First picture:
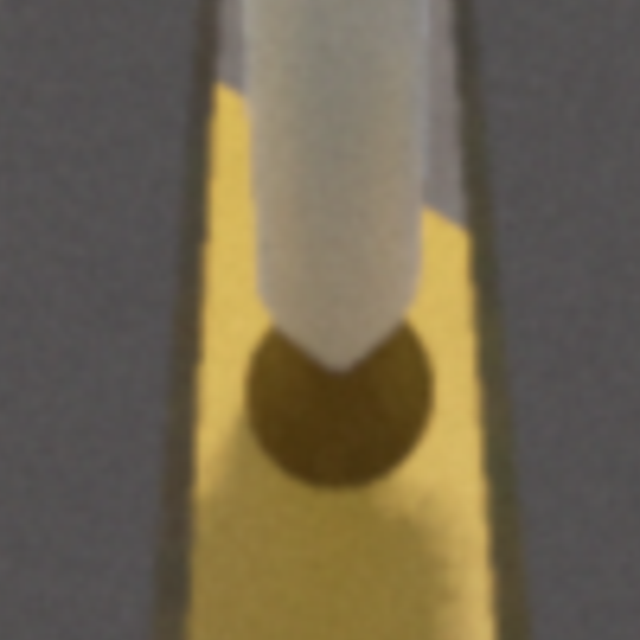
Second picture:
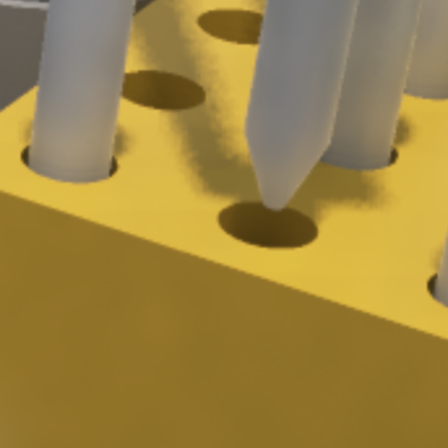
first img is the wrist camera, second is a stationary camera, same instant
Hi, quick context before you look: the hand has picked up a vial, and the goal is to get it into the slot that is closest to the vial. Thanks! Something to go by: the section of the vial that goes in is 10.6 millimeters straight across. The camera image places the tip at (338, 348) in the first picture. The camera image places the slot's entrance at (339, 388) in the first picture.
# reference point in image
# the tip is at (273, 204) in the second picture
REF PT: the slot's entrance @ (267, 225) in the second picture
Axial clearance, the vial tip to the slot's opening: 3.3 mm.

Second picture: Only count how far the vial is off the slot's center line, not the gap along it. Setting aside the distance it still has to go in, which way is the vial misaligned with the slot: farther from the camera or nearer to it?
Nearer
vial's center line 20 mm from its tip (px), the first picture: (337, 168)
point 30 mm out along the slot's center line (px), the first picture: (338, 115)
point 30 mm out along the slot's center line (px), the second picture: (309, 2)
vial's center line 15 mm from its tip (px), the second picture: (294, 94)
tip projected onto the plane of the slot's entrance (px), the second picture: (269, 228)
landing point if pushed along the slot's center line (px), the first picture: (338, 375)
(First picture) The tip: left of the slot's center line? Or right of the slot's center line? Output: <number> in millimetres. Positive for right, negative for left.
-0.1
